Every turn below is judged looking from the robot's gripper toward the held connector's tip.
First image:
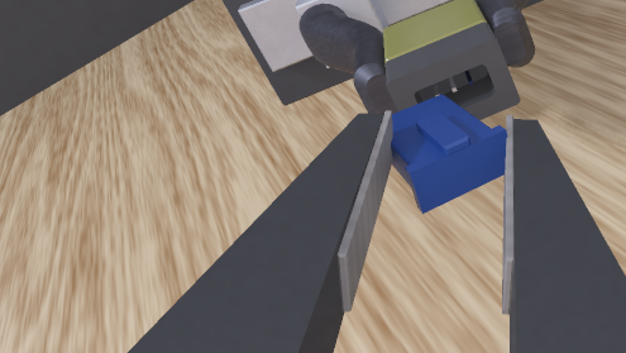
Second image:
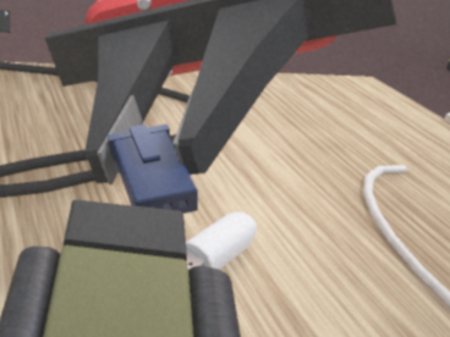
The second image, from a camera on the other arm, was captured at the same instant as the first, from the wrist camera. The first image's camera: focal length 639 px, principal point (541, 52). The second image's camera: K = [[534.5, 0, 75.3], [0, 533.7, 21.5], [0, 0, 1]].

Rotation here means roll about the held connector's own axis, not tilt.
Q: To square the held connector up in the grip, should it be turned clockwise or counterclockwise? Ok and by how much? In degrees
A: 18° clockwise
